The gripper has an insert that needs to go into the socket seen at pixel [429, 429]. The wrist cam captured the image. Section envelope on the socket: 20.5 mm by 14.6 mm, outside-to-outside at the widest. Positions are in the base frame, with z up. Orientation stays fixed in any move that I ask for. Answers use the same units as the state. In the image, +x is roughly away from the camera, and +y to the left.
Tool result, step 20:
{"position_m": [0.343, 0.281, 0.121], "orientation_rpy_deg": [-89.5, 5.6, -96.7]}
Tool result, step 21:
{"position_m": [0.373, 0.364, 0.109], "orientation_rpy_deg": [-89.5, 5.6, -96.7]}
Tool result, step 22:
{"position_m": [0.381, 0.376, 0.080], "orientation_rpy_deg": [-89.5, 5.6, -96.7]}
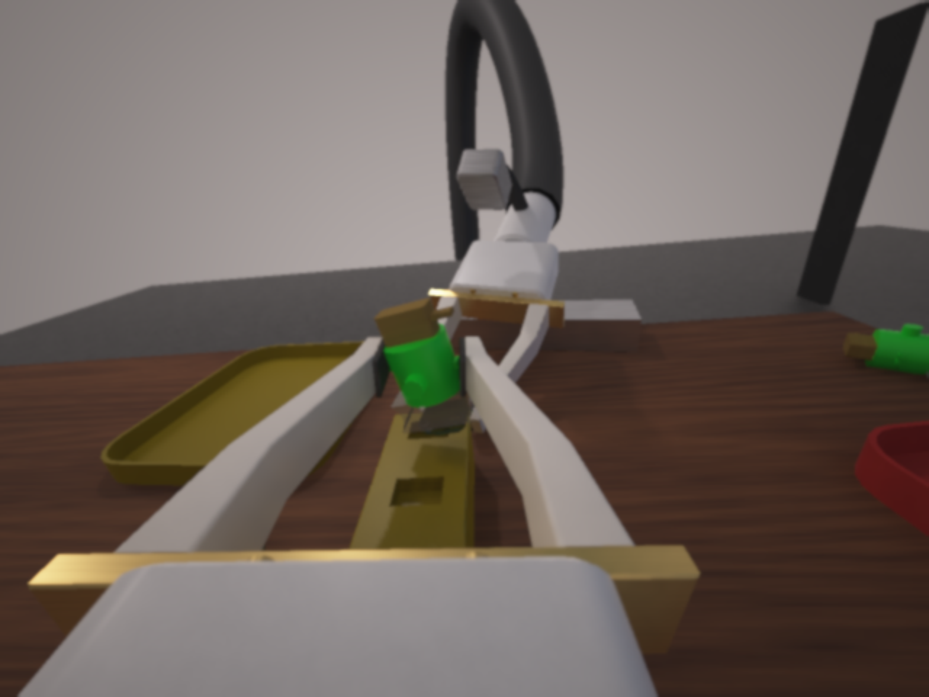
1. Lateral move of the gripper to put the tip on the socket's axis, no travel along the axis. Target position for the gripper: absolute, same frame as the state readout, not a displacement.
[0.395, 0.386, 0.080]
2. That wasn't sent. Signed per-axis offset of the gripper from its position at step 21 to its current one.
[0.008, 0.012, -0.029]
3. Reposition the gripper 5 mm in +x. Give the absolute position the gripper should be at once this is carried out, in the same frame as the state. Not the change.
[0.386, 0.376, 0.080]
